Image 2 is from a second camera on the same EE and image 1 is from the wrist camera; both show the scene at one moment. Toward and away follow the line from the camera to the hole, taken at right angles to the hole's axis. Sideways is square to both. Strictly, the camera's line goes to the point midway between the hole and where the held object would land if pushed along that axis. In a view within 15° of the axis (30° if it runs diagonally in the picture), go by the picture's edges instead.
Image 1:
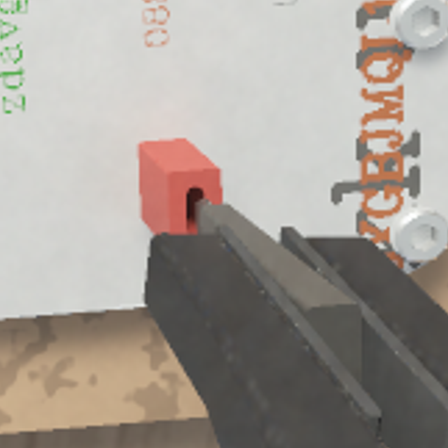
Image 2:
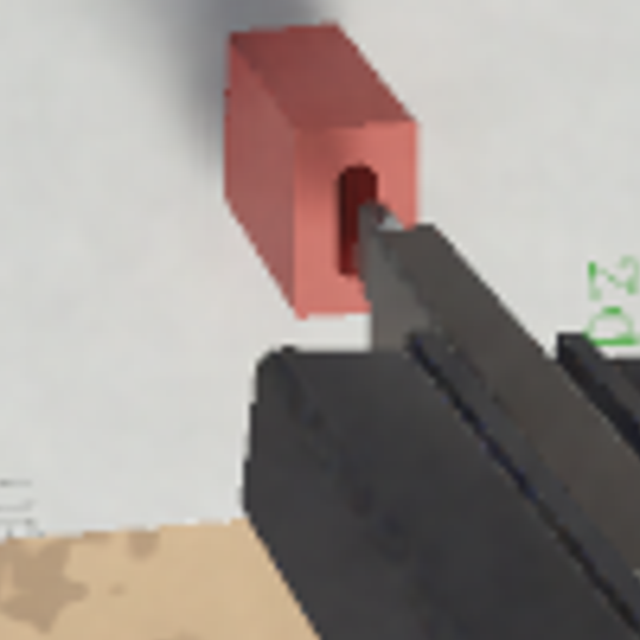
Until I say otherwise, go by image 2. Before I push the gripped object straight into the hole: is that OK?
Yes. It's lined up and straight, so slide it straight in.
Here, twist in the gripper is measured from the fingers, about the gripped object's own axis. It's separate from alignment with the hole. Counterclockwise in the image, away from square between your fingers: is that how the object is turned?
Yes
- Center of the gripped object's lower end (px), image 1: (200, 216)
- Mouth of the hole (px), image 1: (195, 212)
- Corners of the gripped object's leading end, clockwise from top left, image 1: (195, 201), (203, 200), (204, 232), (196, 232)
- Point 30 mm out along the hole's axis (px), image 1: (322, 345)
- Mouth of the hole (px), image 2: (356, 221)
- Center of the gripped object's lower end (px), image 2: (366, 237)
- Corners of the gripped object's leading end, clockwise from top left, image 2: (357, 203), (376, 202), (375, 271), (356, 273)
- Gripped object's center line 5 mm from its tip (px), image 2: (406, 295)
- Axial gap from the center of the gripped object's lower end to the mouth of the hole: 1.4 mm
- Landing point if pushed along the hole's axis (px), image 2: (356, 222)
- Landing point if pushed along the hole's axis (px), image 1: (195, 212)
